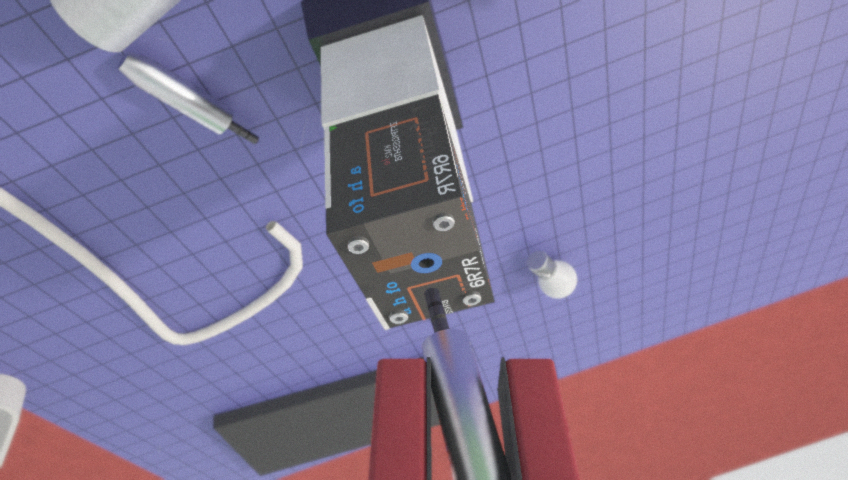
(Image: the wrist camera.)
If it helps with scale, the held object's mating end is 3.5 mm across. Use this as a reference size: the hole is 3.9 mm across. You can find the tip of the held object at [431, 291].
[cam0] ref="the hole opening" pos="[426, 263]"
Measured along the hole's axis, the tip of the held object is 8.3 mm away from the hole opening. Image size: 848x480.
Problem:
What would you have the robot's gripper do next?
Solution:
Swing the held object's rear end 5 degrees left, pivoting on its tip. Then slide it straight in.
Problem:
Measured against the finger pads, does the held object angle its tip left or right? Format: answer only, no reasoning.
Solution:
Left
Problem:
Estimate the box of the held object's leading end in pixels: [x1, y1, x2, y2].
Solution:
[425, 287, 436, 294]
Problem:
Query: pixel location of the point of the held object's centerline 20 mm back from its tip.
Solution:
[451, 366]
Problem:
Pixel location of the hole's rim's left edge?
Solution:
[418, 264]
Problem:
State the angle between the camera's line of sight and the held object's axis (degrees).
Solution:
55
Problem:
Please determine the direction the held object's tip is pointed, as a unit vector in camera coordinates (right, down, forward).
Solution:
[-0.21, -0.74, 0.64]
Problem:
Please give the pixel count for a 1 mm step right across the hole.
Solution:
4.2
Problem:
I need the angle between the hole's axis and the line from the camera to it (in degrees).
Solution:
52
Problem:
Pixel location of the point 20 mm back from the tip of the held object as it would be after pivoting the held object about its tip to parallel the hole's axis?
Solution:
[443, 368]
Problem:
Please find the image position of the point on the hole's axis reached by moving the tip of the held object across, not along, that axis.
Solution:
[430, 291]
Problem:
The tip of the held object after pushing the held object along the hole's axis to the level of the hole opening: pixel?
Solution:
[426, 263]
